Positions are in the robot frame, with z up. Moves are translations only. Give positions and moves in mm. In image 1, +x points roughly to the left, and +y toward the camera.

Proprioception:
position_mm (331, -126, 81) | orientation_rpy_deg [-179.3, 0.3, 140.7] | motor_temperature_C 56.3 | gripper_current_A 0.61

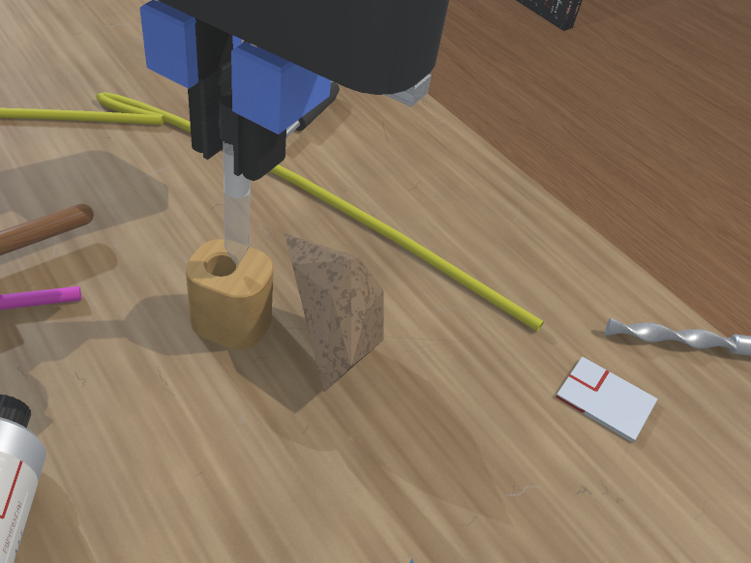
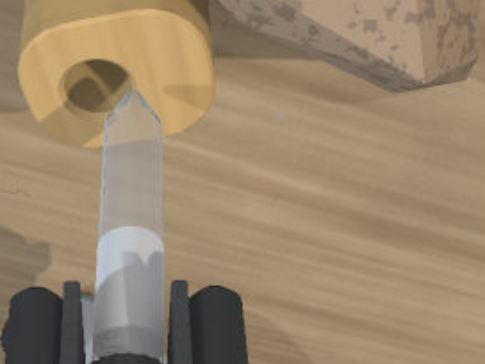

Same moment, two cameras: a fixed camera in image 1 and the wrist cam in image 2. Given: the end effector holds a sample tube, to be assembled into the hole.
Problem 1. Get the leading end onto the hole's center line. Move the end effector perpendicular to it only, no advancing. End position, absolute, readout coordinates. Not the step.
(337, -128, 81)
